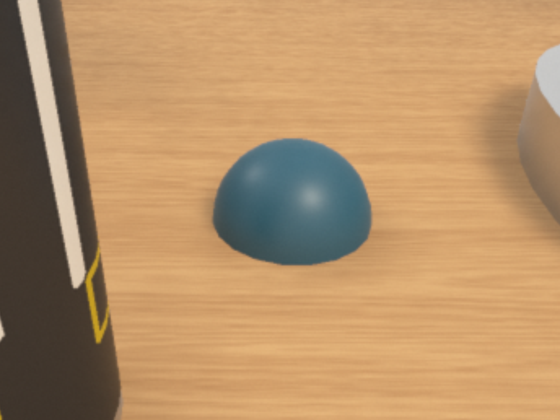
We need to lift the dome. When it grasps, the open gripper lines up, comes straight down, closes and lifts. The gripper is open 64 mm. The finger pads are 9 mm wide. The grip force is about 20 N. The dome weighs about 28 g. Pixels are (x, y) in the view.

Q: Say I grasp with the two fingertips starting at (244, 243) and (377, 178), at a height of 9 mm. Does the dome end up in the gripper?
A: Yes.
